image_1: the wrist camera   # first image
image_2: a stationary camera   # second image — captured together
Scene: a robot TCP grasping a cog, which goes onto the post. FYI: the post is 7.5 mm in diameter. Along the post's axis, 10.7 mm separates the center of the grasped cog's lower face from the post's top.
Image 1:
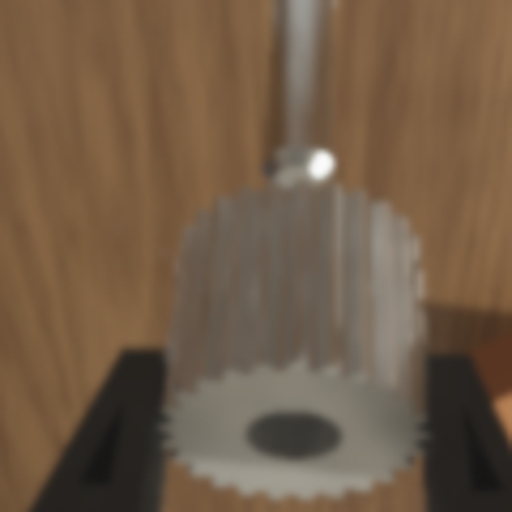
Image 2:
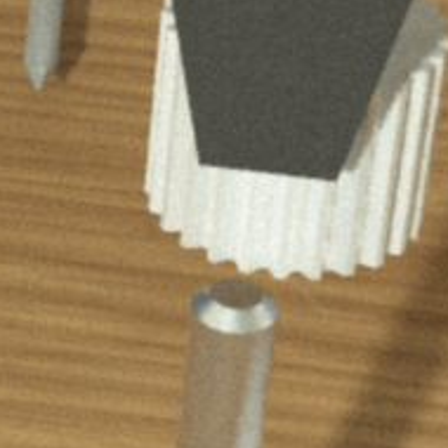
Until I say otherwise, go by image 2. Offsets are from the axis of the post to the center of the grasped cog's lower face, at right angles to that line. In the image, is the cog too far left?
No

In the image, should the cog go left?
Yes

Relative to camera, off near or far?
Near

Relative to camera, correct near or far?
Far
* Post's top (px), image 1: (296, 180)
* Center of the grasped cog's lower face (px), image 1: (299, 253)
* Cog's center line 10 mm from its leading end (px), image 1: (296, 351)
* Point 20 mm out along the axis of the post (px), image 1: (290, 361)
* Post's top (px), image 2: (236, 294)
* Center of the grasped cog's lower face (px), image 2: (284, 199)
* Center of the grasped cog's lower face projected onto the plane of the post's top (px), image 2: (271, 302)
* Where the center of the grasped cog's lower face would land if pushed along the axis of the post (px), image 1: (302, 162)

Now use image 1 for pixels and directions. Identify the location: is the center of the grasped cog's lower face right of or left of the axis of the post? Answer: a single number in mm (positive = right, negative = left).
1
